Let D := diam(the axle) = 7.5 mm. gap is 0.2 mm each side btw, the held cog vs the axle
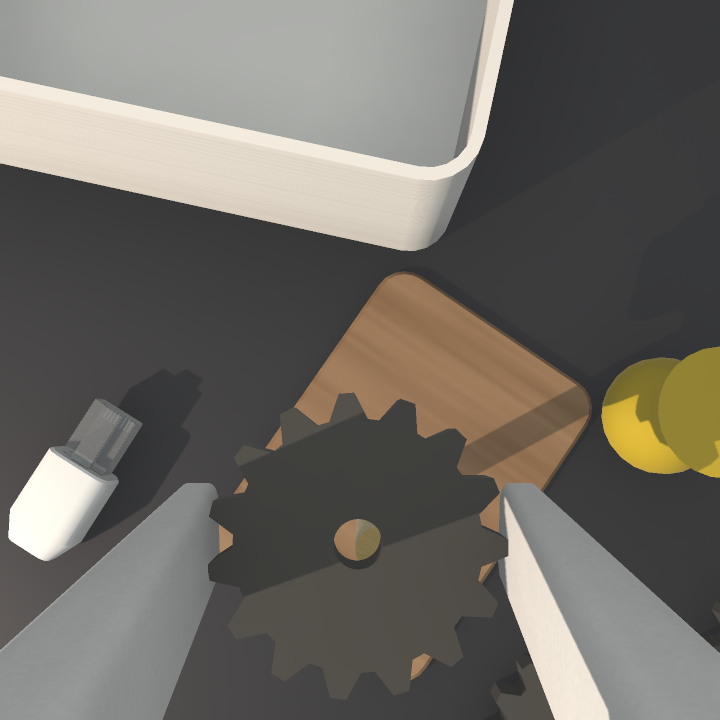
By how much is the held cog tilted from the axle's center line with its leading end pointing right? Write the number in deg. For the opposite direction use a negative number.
-1
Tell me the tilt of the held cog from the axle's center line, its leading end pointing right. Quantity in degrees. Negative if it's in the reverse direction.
-1
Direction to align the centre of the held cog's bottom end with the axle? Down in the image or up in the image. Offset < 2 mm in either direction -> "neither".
down
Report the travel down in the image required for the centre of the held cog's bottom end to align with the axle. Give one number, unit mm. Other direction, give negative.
2.7
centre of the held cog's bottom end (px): (357, 536)
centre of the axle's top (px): (376, 549)
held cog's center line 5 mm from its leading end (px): (357, 540)
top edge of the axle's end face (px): (376, 527)
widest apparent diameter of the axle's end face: 44 px
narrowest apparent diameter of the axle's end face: 42 px
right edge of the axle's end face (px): (398, 549)
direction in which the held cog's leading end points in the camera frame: [-0.02, 0.08, 1.00]
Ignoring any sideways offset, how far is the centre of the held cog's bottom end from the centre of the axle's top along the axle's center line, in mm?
Unclear when looking along the axis: about 0 to 14 mm. A side view would help.
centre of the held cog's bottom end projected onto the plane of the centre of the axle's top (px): (357, 533)
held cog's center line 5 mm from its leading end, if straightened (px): (357, 540)
